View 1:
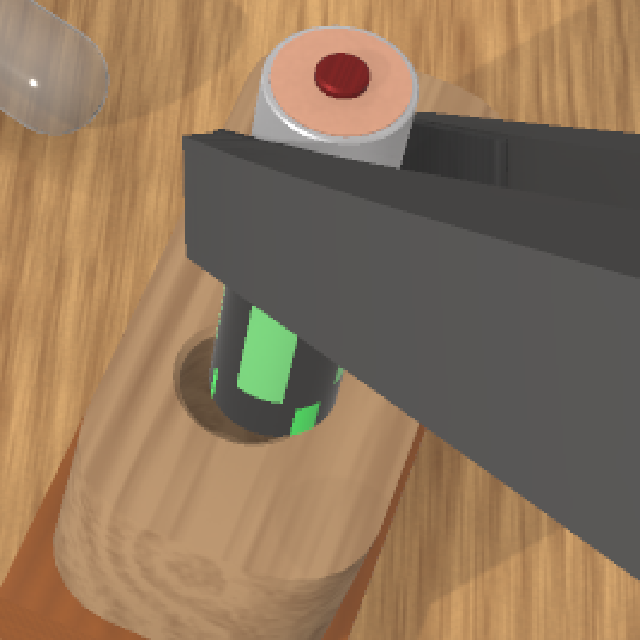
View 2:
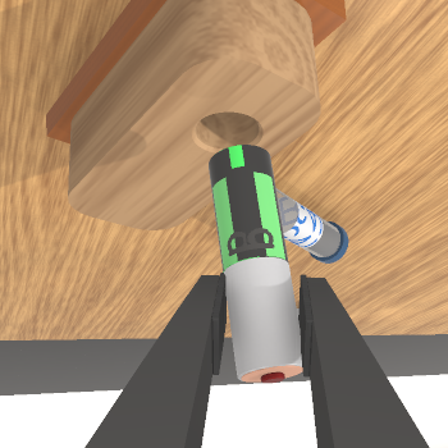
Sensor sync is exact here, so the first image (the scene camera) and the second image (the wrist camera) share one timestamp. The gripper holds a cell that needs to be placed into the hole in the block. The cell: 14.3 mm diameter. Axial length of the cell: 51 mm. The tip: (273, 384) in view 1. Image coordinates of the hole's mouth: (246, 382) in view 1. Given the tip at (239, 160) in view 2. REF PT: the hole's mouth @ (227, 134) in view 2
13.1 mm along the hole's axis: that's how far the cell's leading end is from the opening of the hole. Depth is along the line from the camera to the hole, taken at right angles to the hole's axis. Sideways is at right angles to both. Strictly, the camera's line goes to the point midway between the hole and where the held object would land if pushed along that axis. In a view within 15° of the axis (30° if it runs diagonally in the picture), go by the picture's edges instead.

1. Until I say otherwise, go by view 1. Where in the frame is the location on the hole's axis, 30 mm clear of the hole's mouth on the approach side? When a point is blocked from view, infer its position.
(303, 229)
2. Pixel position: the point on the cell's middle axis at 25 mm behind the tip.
(303, 248)
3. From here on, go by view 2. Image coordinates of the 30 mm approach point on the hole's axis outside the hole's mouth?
(233, 244)
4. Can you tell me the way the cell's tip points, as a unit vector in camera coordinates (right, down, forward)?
[-0.15, -0.94, 0.30]
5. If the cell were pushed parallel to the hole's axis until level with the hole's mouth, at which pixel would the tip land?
(236, 112)
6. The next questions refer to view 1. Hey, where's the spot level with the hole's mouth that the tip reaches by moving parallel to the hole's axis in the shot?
(249, 445)
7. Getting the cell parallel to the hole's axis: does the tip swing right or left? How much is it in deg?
5° left
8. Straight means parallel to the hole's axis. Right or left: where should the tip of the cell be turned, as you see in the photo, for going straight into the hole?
left
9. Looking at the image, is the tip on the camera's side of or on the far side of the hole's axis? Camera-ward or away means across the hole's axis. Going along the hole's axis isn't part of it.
Camera's side
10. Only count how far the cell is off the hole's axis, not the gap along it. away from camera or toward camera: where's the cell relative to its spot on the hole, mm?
toward camera, 8 mm
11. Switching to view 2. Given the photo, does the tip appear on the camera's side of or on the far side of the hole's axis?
Camera's side
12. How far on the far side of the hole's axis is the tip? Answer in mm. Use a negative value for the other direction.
-8
